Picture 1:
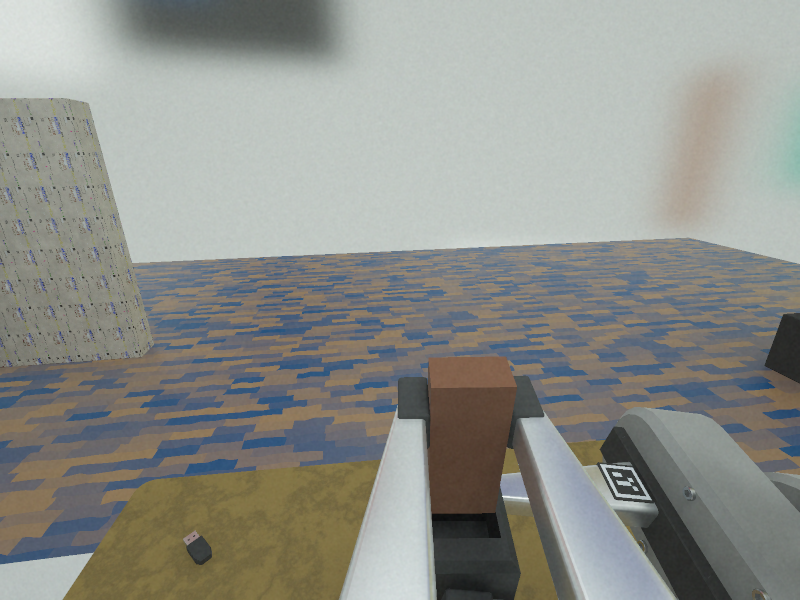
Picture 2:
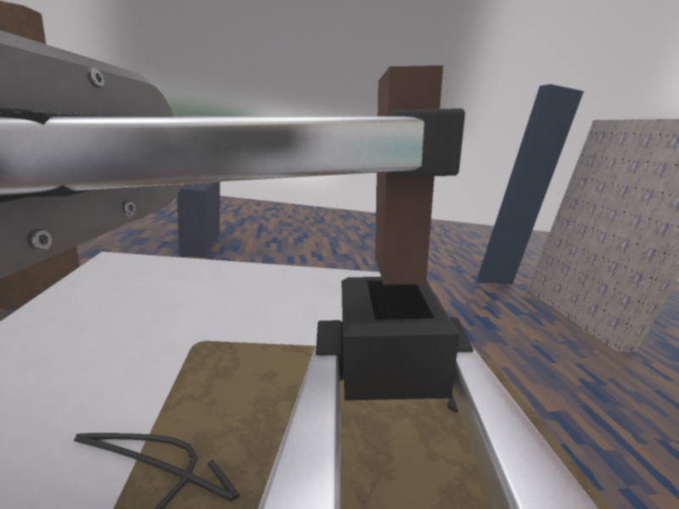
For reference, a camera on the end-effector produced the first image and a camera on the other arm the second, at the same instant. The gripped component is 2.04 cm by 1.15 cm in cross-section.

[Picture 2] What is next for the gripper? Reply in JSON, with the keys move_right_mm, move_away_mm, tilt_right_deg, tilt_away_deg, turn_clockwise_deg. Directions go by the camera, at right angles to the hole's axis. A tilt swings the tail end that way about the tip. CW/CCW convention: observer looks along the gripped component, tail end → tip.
{"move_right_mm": 0.0, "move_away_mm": 0.0, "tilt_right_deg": 0, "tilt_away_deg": 0, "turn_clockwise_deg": 0}
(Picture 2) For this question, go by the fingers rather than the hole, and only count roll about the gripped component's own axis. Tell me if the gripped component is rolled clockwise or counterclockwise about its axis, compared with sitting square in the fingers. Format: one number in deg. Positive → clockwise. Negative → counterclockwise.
0
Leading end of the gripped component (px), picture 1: (459, 495)
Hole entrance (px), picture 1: (457, 512)
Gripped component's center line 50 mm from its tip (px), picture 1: (470, 375)
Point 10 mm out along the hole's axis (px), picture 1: (459, 494)
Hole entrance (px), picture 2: (396, 297)
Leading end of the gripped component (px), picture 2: (398, 269)
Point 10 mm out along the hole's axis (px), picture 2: (398, 267)
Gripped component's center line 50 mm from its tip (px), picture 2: (406, 80)
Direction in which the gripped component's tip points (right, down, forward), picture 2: [0.02, 0.94, 0.35]
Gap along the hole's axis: 9 mm
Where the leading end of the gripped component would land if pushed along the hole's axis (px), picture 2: (396, 297)
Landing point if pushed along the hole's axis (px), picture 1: (457, 512)
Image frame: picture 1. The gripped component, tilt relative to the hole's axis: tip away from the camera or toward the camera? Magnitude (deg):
0°
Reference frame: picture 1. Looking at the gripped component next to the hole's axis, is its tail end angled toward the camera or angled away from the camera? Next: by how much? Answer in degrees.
0°
